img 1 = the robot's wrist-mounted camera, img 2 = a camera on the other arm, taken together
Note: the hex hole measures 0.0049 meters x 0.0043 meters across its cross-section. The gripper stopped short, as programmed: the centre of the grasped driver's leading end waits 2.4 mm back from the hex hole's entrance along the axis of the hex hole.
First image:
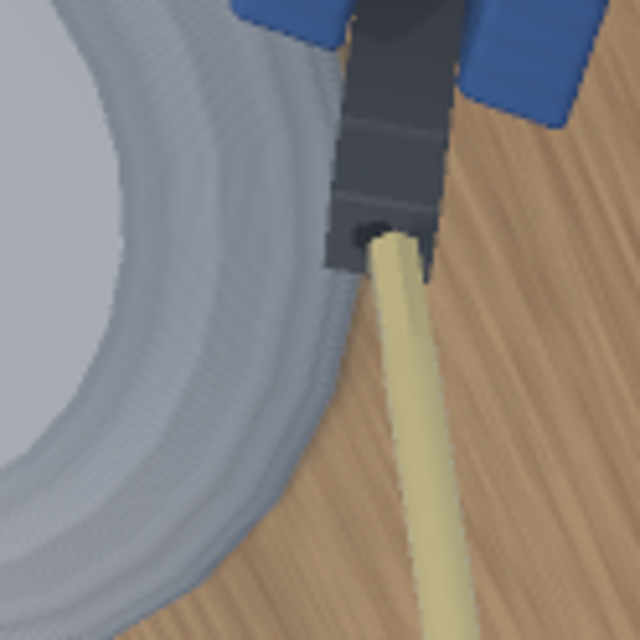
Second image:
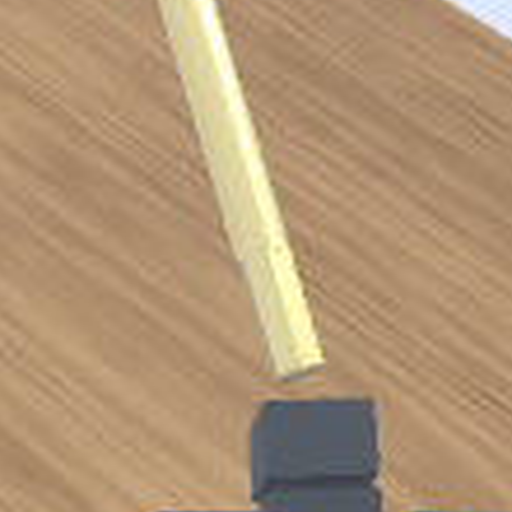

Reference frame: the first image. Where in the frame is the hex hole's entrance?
[380, 242]

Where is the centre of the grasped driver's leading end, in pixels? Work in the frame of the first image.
[392, 246]

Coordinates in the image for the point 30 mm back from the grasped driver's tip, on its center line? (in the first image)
[441, 571]

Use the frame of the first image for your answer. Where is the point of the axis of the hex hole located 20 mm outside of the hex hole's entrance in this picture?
[354, 455]

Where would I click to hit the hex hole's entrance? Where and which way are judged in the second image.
[309, 413]

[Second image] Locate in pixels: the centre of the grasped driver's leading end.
[300, 374]

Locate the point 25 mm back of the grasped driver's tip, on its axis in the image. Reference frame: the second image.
[210, 81]

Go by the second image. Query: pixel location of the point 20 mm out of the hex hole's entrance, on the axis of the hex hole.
[292, 177]

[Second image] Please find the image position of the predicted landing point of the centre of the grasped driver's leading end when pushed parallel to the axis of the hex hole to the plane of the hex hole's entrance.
[302, 404]

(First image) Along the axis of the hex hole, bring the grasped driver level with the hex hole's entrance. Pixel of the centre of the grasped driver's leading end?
[395, 220]

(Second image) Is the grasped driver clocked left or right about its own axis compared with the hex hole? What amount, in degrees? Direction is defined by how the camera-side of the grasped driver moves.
Hard to tell from this view: somewhere between 21° left and 14° right. I'd look again from closer, or from another side.

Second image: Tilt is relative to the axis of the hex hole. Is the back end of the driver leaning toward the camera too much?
Yes

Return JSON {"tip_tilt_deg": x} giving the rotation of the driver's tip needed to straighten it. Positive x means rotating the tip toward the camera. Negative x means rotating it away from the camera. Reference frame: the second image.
{"tip_tilt_deg": 5}

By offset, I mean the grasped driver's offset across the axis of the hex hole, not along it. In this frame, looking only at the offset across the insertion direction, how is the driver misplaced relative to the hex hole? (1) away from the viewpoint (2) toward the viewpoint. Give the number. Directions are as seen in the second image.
2

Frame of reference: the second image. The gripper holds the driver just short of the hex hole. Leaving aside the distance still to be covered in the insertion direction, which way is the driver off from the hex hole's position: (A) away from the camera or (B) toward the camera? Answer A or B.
B
